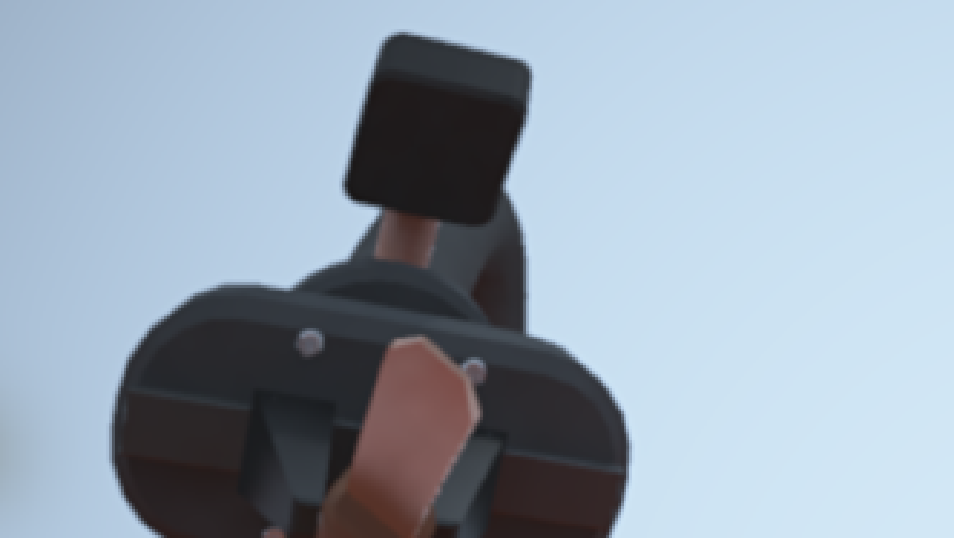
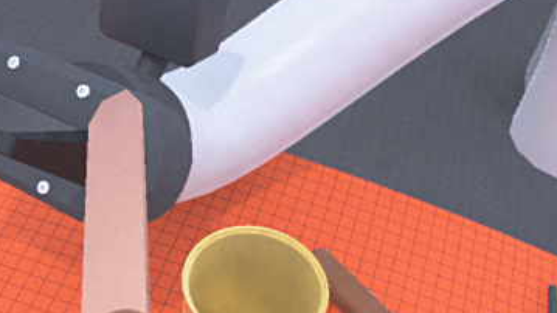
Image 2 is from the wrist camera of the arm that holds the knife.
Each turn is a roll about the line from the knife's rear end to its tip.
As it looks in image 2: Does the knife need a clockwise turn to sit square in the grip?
yes

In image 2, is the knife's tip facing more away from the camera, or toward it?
away

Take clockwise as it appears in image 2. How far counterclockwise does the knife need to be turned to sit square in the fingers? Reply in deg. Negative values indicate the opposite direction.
-30.9
